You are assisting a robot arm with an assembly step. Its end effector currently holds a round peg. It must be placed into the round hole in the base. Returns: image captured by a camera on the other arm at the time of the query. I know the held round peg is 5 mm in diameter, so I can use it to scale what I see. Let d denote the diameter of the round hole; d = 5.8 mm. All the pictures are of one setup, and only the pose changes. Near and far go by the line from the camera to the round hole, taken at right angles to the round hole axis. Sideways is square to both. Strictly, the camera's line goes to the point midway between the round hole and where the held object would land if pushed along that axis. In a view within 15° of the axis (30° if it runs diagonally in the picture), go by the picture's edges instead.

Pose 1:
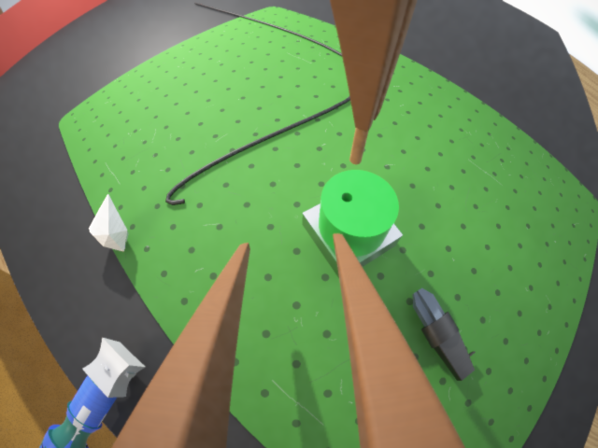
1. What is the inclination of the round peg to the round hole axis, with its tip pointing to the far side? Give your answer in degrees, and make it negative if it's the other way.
0.1

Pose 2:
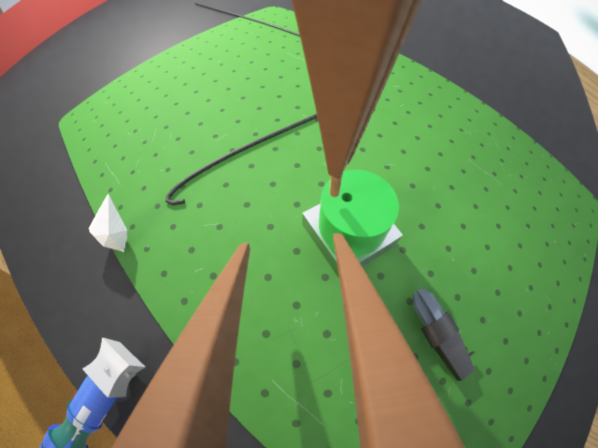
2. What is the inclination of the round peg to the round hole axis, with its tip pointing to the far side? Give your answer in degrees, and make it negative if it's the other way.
3.2

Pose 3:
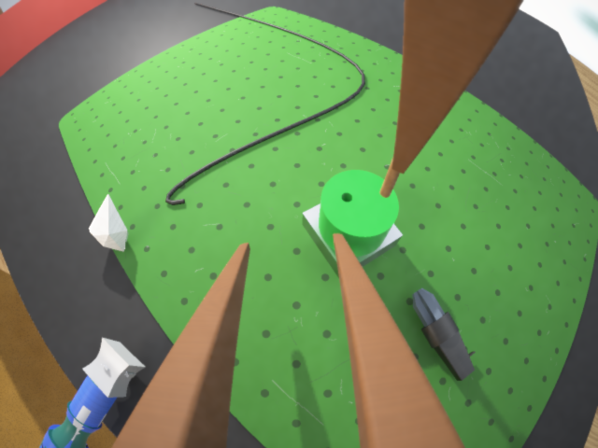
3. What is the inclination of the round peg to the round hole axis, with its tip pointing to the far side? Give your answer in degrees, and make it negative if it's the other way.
0.0
